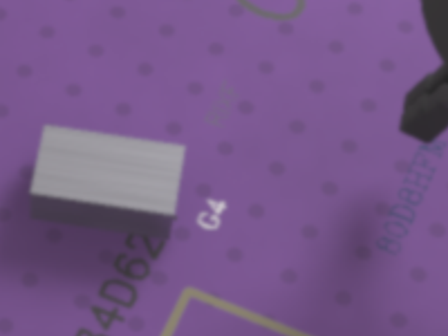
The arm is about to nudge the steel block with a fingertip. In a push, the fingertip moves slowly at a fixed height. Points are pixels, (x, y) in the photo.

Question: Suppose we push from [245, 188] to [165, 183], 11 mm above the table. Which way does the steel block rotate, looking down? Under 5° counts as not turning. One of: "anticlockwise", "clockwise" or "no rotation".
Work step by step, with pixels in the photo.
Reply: In the photo, it goes mostly left.
The center of mass is at [106, 182].
The push's line passes through the center of mass.
Pushing left, through the center of mass, slides it with almost no turn.
Answer: no rotation
